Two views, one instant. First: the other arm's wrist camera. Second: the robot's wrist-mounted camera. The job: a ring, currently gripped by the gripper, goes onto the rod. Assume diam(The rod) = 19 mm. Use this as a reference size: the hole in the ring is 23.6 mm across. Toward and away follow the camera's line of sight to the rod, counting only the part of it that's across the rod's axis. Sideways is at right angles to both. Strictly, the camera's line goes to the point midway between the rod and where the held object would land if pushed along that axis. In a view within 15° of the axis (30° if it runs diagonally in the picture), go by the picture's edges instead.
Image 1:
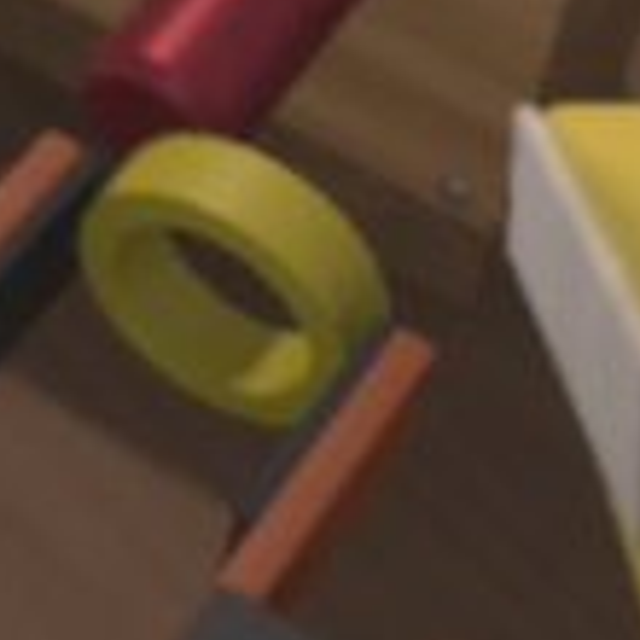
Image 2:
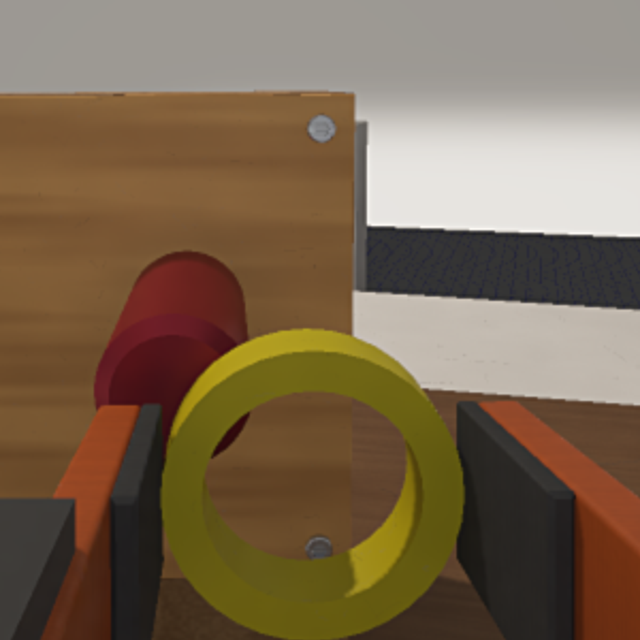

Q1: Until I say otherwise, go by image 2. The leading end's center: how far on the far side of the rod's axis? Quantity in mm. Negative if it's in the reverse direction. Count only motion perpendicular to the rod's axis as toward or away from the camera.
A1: 8
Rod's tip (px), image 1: (144, 130)
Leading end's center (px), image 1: (255, 252)
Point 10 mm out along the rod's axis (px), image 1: (92, 193)
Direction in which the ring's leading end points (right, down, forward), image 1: [0.56, -0.60, 0.57]
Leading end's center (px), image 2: (305, 463)
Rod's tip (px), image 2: (172, 397)
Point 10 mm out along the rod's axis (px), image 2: (167, 429)
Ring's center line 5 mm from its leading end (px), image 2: (309, 482)
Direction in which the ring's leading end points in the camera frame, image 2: [-0.01, -0.11, 0.99]
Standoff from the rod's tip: 1 mm
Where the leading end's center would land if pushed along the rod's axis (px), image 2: (304, 459)
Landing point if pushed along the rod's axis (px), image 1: (261, 243)

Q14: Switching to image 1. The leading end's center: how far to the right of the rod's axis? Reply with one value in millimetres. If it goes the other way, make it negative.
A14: 17

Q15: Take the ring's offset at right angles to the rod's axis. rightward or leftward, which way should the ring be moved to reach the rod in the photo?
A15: leftward
